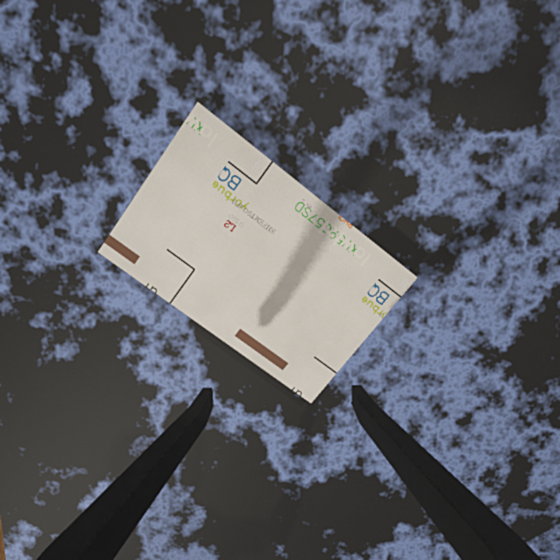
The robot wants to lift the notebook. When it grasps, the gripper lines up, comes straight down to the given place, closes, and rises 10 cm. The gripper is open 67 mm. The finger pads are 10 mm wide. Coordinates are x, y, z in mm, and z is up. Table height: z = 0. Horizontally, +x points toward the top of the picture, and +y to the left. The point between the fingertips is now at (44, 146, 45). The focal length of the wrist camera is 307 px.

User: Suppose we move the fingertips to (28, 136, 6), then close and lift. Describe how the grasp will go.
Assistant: It slips out as the fingers close.

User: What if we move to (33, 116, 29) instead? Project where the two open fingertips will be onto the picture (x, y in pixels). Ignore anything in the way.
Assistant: (274, 400) and (398, 398)

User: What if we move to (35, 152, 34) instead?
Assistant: (206, 402) and (334, 399)

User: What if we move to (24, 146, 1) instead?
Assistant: (228, 388) and (334, 386)

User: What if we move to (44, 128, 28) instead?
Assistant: (252, 380) and (377, 378)

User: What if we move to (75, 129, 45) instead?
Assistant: (246, 335) and (389, 333)

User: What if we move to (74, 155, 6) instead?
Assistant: (209, 314) and (322, 312)

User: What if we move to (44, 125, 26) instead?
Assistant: (258, 378) and (381, 376)

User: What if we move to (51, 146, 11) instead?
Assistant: (224, 353) and (338, 351)
